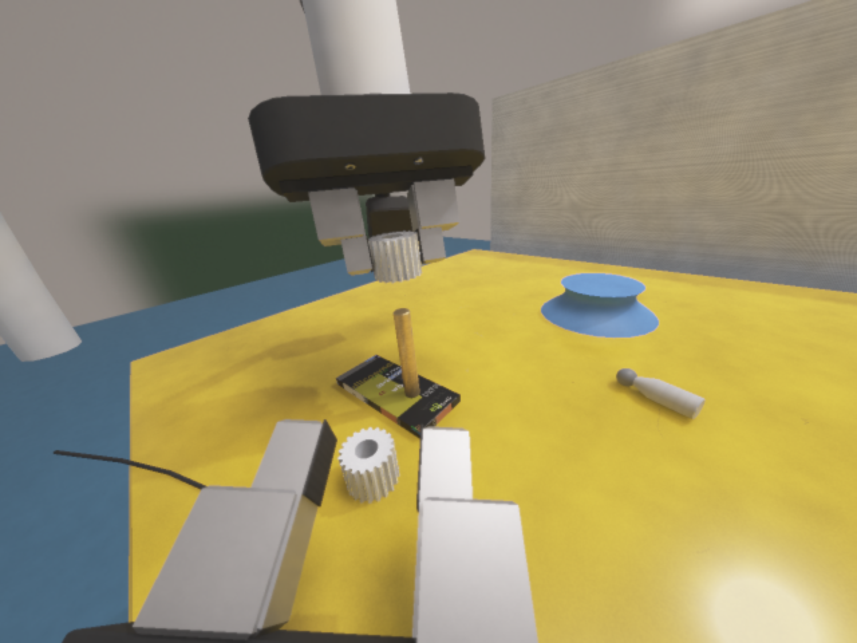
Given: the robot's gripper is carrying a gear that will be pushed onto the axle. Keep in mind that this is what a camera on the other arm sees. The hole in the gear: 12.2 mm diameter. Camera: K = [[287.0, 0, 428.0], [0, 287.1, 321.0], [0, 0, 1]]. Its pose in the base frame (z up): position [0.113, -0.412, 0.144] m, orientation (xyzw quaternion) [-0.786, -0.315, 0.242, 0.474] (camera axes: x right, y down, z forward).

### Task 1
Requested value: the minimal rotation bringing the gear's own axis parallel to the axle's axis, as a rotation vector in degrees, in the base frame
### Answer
[-2, 1, 0]
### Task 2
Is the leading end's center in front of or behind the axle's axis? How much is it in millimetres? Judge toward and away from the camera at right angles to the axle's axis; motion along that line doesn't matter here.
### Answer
1.8 mm behind
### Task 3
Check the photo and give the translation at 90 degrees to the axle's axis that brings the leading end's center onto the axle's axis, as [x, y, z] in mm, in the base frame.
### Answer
[0.8, -2.0, 0.0]
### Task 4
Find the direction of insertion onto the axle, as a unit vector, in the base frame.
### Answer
[0.00, 0.00, -1.00]
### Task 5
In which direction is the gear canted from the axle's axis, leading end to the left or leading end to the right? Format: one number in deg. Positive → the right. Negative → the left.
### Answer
2.1
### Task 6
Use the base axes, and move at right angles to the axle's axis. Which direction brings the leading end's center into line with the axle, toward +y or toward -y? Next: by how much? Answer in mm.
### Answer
2.0 mm -y
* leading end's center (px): (398, 274)
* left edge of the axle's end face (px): (393, 312)
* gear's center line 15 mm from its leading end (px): (394, 250)
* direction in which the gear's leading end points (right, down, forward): [0.12, 0.89, 0.44]
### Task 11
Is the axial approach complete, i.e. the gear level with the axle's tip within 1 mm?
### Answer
no
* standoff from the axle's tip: 22.8 mm
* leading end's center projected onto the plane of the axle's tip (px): (403, 309)
